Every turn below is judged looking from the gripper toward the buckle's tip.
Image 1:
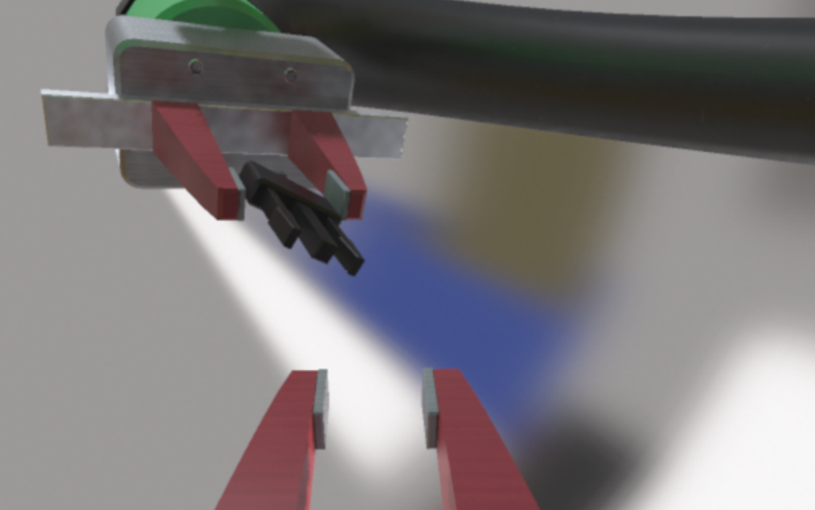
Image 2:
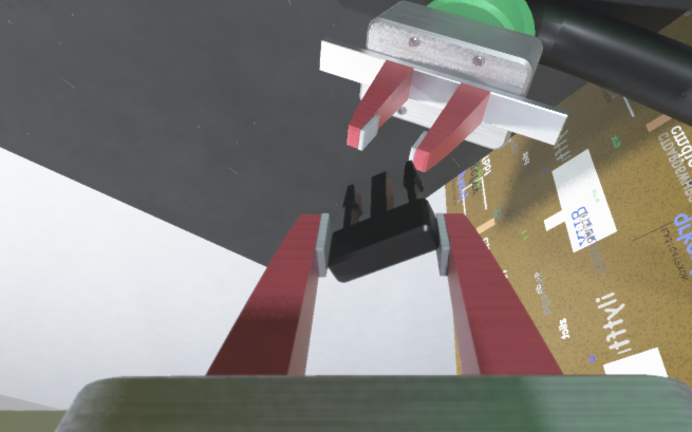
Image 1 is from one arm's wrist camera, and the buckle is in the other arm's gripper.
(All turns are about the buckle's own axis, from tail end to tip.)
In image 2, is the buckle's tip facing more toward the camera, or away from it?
Away
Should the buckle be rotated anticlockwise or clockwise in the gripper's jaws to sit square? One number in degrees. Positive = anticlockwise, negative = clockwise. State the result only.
-25
